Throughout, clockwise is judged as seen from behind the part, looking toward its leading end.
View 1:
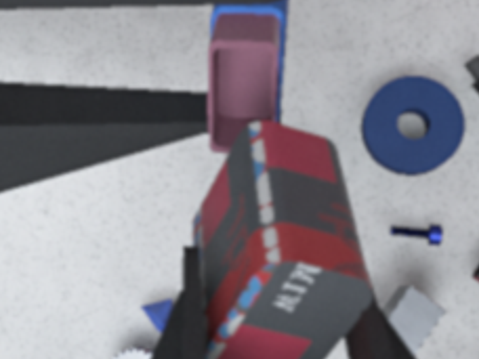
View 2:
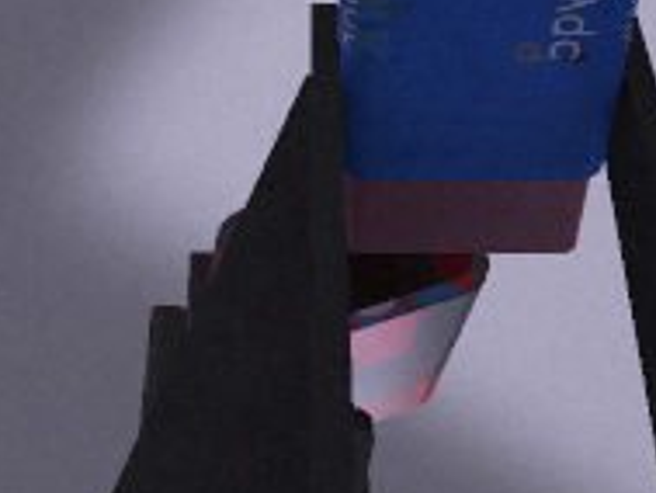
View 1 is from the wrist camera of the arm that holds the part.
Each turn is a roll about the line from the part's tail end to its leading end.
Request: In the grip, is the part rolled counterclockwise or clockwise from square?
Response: Clockwise
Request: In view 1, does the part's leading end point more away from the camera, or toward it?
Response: Away
